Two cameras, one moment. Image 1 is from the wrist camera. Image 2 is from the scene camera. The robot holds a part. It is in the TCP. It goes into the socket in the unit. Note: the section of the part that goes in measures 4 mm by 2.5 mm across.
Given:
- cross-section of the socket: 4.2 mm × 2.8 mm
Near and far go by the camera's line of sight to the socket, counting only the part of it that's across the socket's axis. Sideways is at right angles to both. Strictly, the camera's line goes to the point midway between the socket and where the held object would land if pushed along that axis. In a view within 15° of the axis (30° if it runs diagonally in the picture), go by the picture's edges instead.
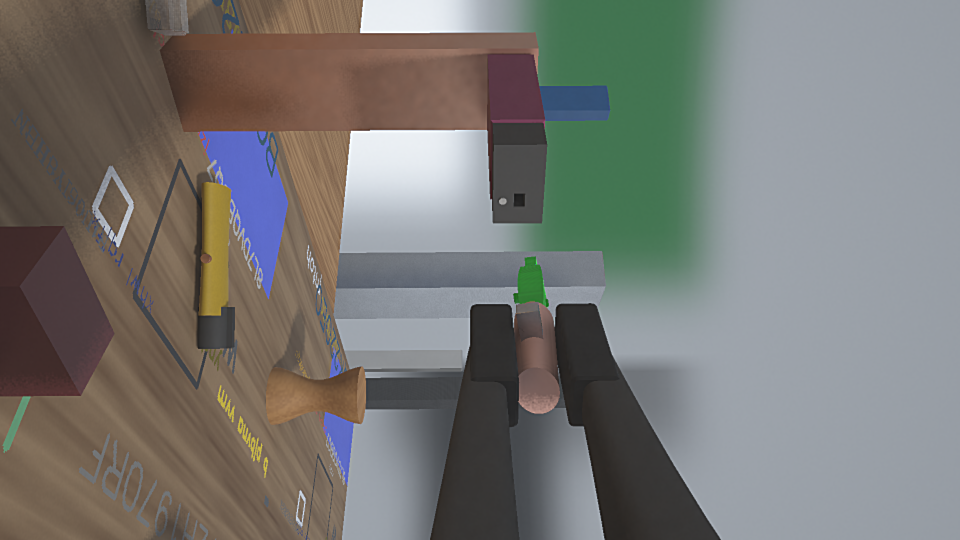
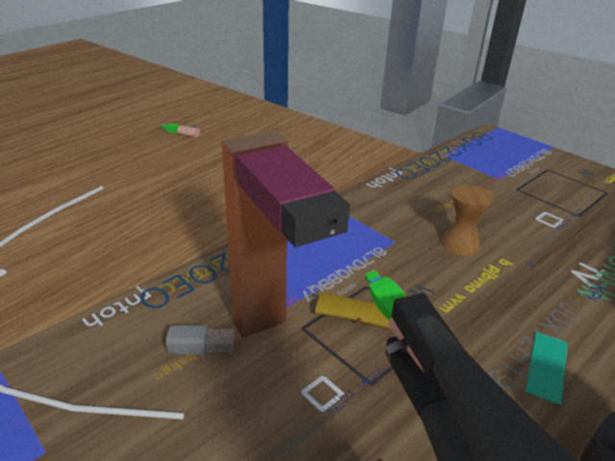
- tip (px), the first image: (531, 263)
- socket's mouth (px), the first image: (519, 200)
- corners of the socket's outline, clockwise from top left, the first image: (514, 193), (524, 193), (523, 207), (513, 207)
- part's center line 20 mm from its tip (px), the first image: (533, 319)
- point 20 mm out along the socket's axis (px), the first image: (523, 245)
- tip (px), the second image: (370, 274)
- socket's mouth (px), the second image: (332, 222)
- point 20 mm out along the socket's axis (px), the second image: (360, 249)
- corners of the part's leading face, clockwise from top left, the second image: (364, 274), (374, 269), (375, 274), (365, 279)
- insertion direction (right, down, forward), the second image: [-0.48, -0.51, 0.72]
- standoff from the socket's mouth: 34.3 mm
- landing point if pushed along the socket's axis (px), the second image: (320, 224)
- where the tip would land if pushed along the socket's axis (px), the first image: (522, 183)
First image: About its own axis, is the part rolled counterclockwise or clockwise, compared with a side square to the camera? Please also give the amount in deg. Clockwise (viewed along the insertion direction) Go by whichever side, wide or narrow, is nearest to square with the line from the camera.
6° counterclockwise
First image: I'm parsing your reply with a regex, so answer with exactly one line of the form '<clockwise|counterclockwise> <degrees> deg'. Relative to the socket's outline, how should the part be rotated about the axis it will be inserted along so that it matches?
clockwise 10 deg
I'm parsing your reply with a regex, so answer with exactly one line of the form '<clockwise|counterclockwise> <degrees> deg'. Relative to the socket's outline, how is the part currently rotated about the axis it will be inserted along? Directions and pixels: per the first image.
counterclockwise 10 deg
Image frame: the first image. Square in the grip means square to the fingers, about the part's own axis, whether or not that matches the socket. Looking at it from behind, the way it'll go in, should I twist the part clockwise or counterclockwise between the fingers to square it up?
clockwise
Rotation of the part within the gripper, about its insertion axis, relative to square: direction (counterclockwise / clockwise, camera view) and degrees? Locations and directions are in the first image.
counterclockwise, 10°
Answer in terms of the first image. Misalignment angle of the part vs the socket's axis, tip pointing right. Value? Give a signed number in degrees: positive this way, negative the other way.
+2
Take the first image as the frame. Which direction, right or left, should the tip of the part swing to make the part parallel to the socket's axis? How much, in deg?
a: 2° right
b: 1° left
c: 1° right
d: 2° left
d
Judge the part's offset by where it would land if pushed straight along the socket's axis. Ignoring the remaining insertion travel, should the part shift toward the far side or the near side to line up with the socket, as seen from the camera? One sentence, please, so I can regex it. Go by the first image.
It should shift toward the far side.
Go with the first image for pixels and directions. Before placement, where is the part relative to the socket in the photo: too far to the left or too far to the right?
It's too far to the right.
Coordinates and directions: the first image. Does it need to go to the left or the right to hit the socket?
left
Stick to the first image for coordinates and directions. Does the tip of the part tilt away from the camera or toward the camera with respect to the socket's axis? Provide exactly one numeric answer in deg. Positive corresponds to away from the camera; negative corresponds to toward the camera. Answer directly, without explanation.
+4
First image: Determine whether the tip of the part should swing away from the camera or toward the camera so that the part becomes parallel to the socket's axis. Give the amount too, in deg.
4° toward
